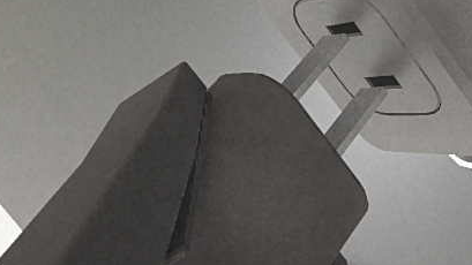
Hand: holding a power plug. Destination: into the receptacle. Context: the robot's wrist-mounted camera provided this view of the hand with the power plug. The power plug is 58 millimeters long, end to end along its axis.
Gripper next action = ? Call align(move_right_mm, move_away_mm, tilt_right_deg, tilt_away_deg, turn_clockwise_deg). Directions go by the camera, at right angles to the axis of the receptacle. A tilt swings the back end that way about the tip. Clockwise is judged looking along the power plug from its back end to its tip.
align(0.3, -0.2, 1, 0, -1)

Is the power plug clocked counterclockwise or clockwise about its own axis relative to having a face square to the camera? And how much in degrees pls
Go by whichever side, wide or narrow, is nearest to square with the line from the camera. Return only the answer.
28.3° clockwise
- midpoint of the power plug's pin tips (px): x=356, y=63
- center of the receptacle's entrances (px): x=363, y=56
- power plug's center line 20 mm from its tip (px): x=291, y=143
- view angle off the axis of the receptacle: 58.2°
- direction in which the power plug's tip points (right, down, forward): [0.61, -0.60, 0.52]
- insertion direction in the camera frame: [0.60, -0.60, 0.53]
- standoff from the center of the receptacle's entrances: 2 mm
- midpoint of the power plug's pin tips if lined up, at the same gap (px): x=358, y=63
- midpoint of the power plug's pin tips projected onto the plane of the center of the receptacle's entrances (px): x=361, y=56
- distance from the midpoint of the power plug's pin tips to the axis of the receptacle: 0 mm
